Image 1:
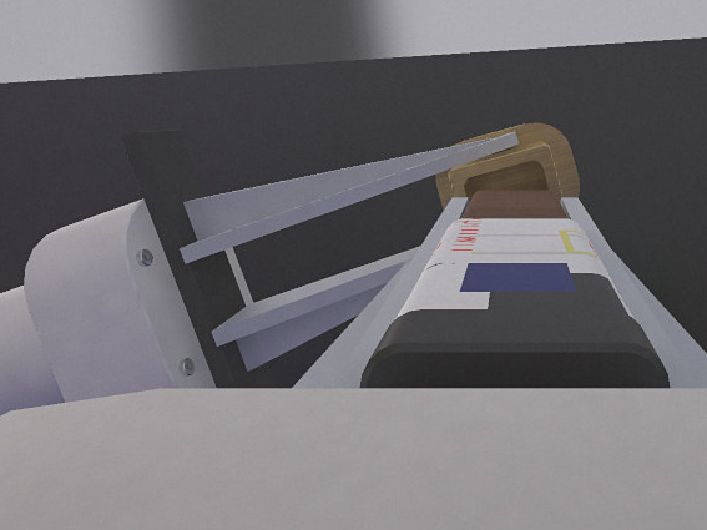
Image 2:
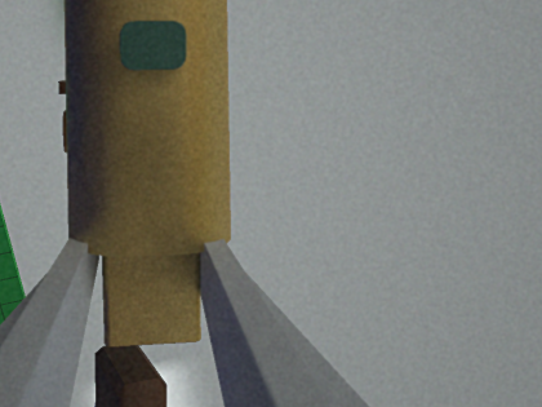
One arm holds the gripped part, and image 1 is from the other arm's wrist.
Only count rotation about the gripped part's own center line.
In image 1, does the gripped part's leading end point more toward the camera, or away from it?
toward

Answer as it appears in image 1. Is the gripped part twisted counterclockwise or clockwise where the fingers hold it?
clockwise
